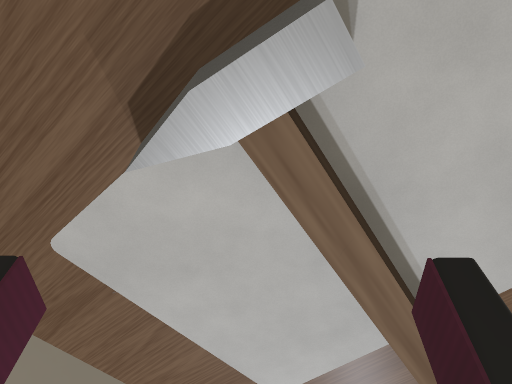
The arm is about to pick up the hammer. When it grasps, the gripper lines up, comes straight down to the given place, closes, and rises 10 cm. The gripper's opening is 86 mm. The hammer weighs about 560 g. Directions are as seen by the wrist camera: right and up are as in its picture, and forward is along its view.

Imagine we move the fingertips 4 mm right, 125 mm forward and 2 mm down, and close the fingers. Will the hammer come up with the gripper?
No

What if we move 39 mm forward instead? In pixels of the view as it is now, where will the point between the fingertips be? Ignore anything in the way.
(233, 257)

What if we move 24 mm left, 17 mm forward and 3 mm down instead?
(139, 281)

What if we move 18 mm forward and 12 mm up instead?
(229, 226)

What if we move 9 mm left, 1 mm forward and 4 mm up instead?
(186, 267)
